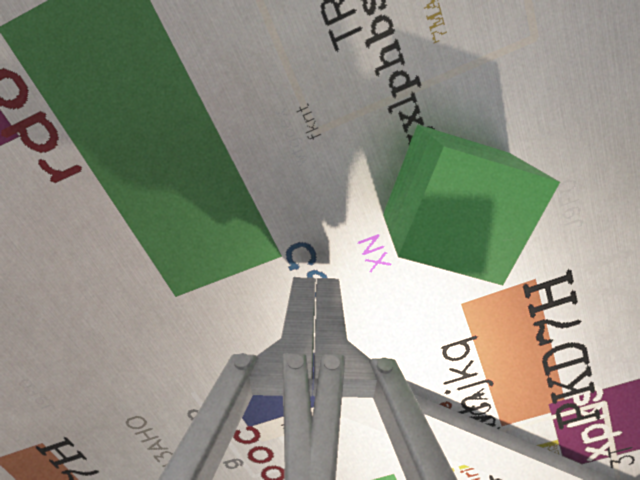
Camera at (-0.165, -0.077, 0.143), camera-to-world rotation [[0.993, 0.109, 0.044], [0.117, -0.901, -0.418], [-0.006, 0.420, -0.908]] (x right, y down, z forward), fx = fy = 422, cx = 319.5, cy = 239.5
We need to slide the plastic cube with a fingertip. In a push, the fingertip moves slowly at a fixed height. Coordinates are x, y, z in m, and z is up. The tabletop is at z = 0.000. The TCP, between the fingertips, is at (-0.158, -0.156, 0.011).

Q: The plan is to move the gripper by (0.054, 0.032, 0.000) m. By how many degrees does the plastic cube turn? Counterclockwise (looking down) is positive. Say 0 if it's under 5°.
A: 23
